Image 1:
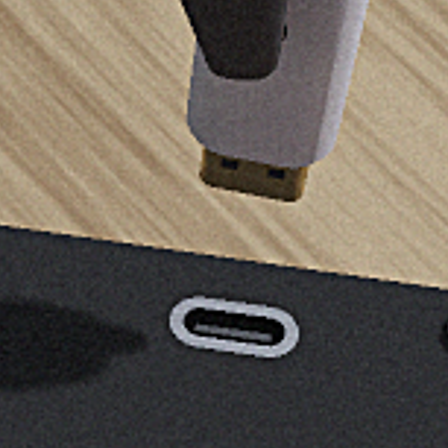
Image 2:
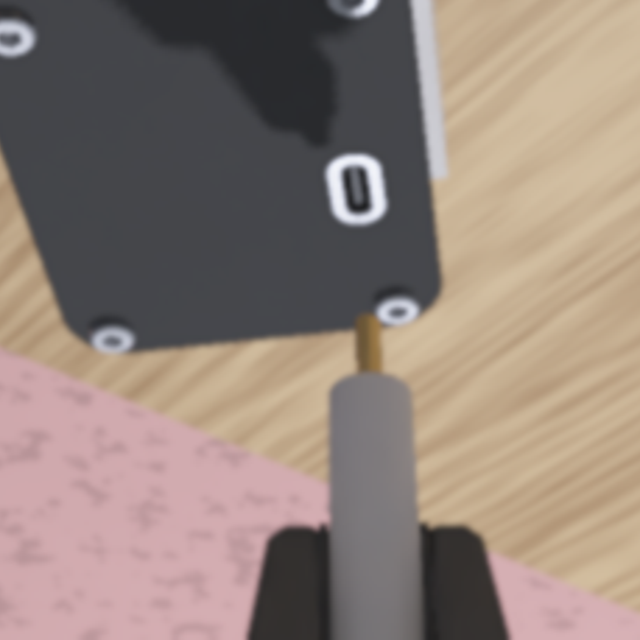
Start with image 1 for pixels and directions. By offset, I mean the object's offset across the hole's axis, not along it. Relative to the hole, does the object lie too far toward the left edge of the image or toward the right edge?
It lies too far toward the left edge.
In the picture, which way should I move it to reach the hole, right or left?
right
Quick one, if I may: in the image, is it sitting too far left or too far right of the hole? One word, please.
left
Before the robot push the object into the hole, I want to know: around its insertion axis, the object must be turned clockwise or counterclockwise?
Counterclockwise
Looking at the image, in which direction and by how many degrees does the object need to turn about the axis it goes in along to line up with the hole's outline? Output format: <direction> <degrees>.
counterclockwise 4
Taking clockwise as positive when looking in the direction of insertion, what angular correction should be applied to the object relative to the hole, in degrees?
-4°
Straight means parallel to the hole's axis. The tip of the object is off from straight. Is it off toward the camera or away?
away
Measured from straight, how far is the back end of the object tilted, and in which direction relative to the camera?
3°, toward the camera
